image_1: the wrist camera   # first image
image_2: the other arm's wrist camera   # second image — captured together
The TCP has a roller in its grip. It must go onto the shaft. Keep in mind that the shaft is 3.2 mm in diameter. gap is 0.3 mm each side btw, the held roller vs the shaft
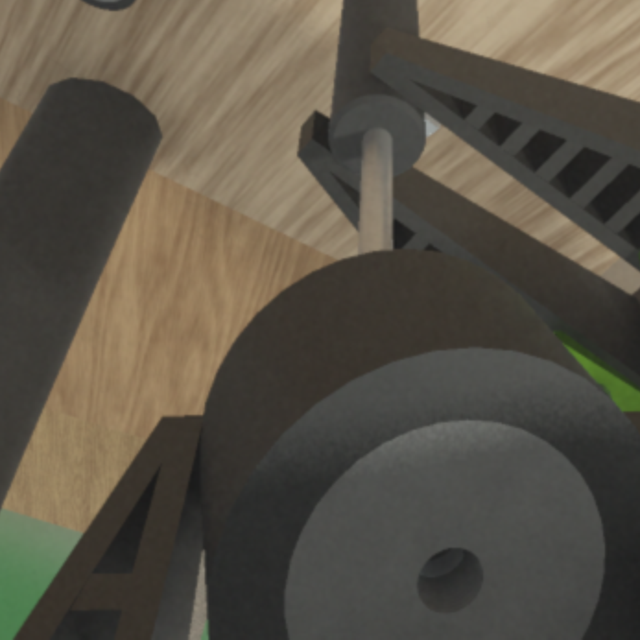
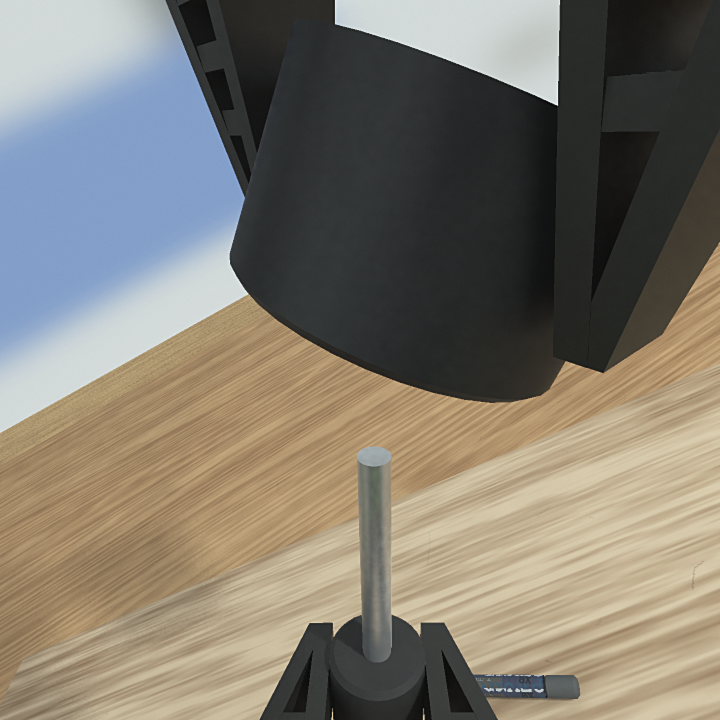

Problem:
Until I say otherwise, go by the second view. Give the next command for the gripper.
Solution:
Swing the roller's tail end 21.9° to the left, pivoting on its leading end. Move the roller 2 mm to the left. Then slide it straight on.
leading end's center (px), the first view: (387, 426)
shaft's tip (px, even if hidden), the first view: (374, 304)
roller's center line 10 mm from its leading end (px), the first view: (421, 511)
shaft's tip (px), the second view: (374, 456)
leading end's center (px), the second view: (391, 314)
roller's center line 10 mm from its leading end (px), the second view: (441, 194)
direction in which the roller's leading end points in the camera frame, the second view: [-0.35, 0.86, 0.38]
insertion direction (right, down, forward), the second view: [0.02, 0.91, 0.41]
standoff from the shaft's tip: 14 mm
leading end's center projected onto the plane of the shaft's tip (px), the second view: (391, 457)
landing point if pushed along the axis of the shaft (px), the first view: (387, 294)
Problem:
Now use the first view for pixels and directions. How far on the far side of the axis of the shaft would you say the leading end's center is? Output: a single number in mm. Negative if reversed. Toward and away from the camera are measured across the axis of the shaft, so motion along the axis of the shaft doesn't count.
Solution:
-1
